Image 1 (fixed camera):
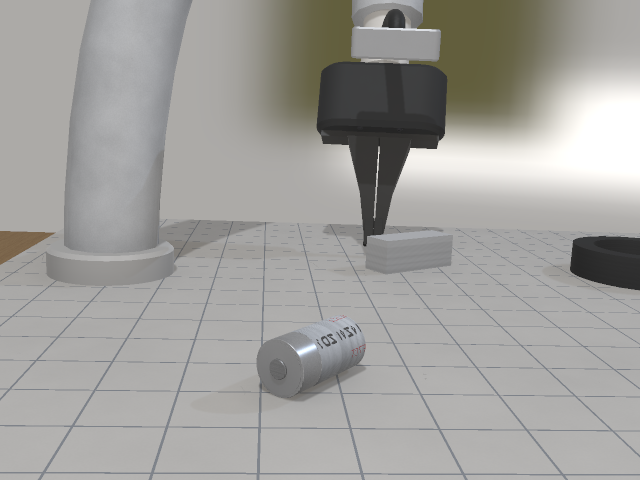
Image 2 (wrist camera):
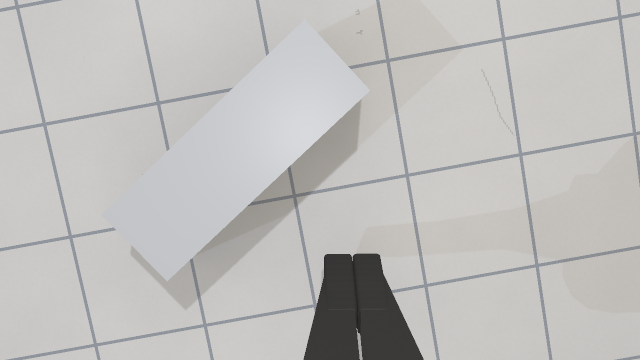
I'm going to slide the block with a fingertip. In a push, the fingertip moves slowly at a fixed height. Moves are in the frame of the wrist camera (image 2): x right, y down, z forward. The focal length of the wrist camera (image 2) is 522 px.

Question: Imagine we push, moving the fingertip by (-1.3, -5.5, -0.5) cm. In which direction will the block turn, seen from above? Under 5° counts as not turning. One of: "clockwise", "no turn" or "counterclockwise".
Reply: counterclockwise

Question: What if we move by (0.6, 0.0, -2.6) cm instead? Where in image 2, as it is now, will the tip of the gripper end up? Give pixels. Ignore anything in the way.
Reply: (382, 282)

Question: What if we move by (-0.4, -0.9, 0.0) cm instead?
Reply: (337, 234)
